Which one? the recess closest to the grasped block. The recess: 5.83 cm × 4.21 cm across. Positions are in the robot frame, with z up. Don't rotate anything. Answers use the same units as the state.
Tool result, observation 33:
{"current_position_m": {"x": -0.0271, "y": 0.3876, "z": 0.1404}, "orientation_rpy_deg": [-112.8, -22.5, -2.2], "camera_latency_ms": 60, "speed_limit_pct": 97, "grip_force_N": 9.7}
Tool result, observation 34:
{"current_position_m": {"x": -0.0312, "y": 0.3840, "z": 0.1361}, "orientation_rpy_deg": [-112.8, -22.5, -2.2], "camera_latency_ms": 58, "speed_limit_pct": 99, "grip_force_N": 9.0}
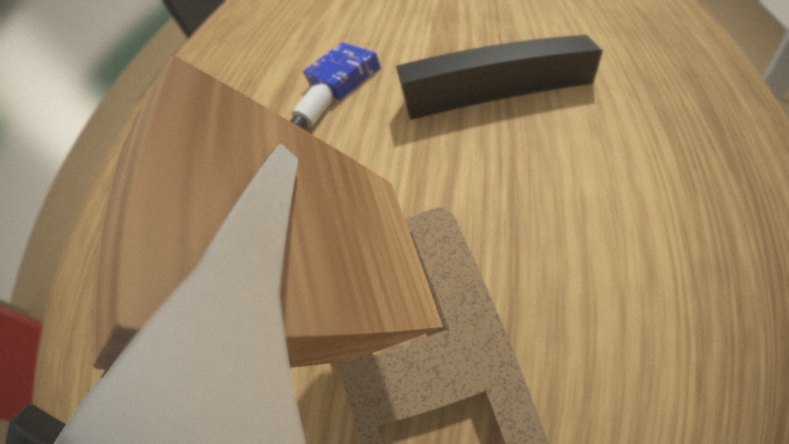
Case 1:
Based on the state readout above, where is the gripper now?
{"x": -0.0312, "y": 0.3840, "z": 0.1361}
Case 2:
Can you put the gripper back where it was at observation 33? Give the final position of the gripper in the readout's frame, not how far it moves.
{"x": -0.0271, "y": 0.3876, "z": 0.1404}
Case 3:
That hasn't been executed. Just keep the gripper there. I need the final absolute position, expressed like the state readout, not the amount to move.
{"x": -0.0312, "y": 0.3840, "z": 0.1361}
